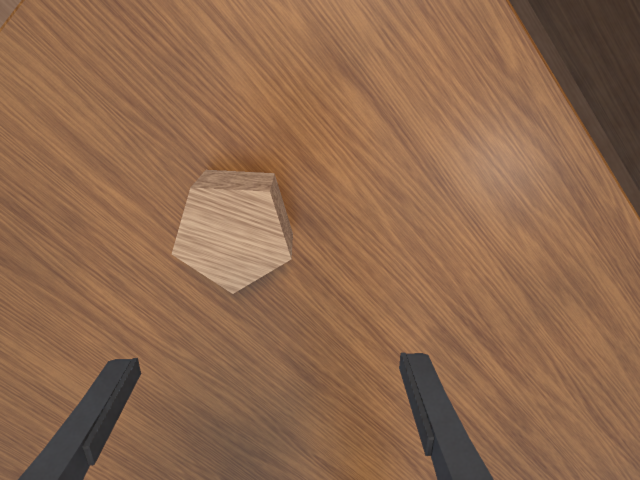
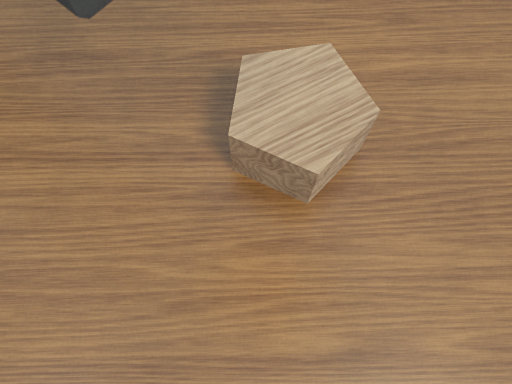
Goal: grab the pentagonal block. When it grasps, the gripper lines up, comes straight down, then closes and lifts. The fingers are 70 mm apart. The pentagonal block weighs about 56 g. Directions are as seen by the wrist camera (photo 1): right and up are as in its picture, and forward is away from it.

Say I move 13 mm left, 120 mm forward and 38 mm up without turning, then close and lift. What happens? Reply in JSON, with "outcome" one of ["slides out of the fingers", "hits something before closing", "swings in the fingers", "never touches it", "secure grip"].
{"outcome": "hits something before closing"}

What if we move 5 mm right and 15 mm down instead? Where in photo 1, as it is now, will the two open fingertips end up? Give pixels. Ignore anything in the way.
(160, 421) and (419, 415)

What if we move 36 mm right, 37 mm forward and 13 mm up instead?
(286, 296) and (480, 294)

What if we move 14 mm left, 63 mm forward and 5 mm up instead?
(170, 308) and (337, 306)
